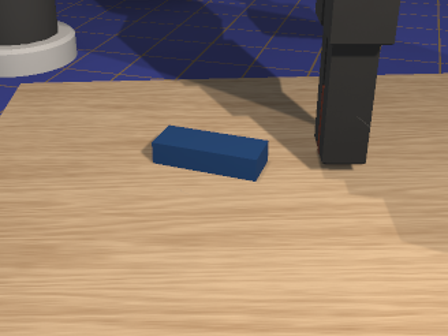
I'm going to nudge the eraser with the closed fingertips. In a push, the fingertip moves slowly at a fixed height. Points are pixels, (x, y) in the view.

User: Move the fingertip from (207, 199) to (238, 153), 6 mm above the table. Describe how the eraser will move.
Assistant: It slides, and turns counterclockwise by about 40° (seen from above).
